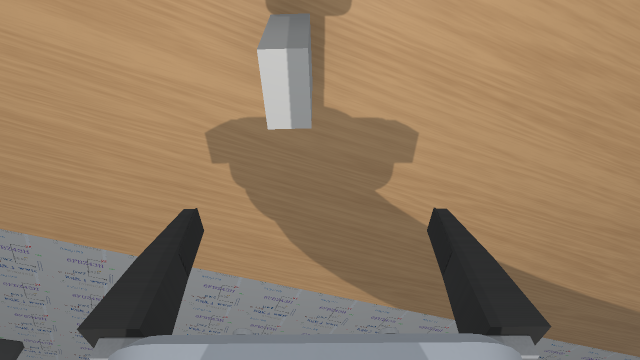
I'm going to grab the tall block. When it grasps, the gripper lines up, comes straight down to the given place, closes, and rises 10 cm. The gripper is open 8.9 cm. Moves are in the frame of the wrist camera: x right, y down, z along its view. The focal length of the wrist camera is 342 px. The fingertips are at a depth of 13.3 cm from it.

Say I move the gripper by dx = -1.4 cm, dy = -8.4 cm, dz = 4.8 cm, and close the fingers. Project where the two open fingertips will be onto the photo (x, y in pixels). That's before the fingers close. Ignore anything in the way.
(206, 50) and (374, 51)

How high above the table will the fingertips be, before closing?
3.5 cm

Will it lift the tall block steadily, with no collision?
Yes.

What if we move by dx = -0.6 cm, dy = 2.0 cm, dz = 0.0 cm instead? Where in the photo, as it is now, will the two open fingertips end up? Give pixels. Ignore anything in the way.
(186, 272) and (415, 271)

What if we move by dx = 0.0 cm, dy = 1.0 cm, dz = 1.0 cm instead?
(209, 240) and (422, 239)

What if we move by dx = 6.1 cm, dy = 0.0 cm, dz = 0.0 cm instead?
(358, 219) and (586, 219)

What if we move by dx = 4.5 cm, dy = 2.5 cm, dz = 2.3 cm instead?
(317, 268) and (512, 267)
